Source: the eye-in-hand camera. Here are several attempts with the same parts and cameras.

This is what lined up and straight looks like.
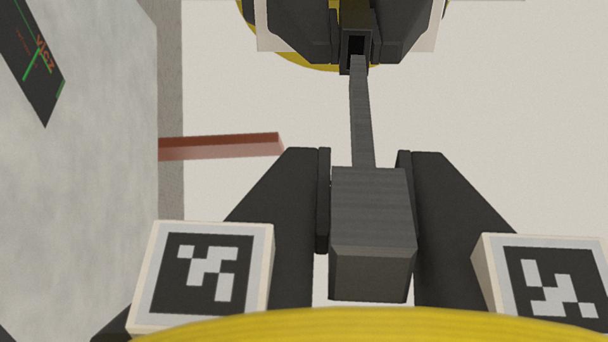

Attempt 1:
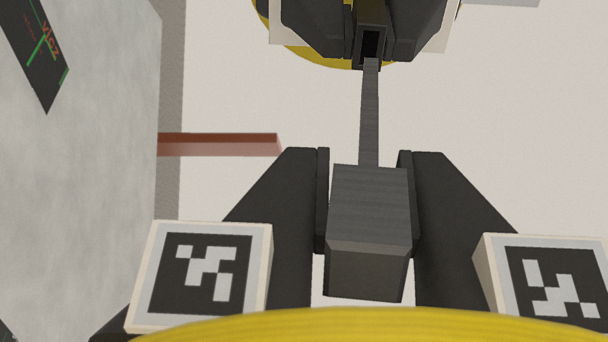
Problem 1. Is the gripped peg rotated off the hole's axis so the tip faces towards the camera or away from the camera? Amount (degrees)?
away, 0.9°

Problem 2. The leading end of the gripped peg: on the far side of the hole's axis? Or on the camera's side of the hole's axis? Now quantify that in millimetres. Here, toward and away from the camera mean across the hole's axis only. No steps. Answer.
far side, 2 mm

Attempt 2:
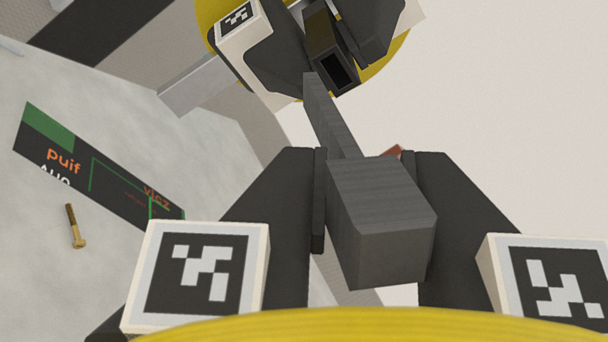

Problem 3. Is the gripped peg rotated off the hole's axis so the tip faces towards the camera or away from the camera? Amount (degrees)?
away, 2.3°

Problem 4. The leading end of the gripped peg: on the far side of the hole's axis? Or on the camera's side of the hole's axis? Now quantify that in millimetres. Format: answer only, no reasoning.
0 mm

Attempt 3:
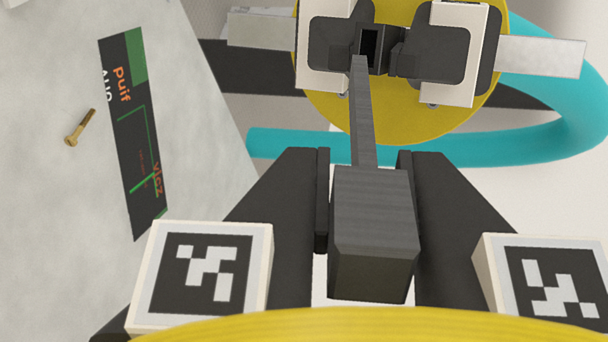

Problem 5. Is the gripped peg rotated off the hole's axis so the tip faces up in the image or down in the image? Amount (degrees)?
up, 24.7°

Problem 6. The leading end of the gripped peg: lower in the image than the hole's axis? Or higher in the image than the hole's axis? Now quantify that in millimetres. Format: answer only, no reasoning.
lower, 5 mm

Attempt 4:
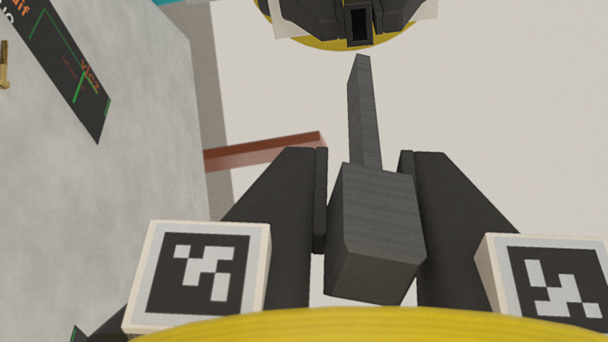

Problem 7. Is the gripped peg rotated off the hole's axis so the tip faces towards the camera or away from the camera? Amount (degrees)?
0.0°

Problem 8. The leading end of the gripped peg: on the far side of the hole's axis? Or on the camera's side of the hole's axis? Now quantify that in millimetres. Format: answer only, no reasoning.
camera's side, 1 mm

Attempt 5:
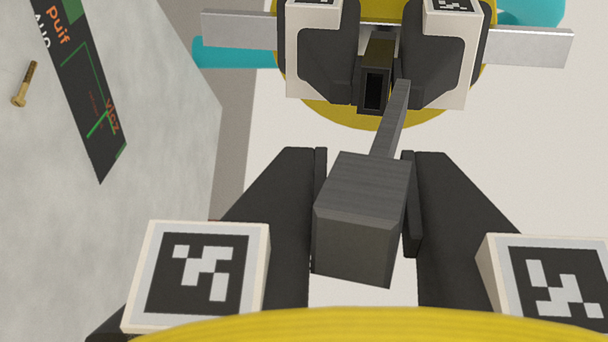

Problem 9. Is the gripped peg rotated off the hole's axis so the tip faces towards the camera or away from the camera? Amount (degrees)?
towards, 1.3°

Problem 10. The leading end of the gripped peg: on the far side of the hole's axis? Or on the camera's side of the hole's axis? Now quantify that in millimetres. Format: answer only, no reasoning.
camera's side, 1 mm

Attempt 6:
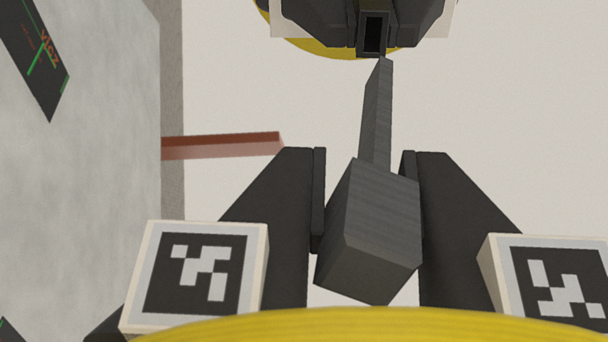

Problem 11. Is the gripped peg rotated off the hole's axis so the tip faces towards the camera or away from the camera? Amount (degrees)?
away, 1.5°

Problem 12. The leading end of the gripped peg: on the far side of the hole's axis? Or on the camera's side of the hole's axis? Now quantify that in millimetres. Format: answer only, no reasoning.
far side, 5 mm

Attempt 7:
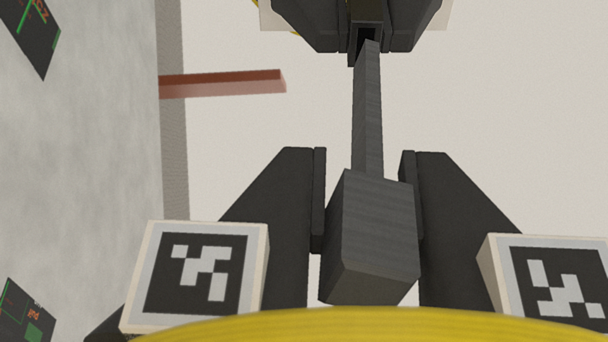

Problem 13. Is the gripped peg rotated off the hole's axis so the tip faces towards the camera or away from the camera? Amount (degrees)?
away, 0.3°

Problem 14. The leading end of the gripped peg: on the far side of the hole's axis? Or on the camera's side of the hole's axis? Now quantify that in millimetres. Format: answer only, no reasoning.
0 mm
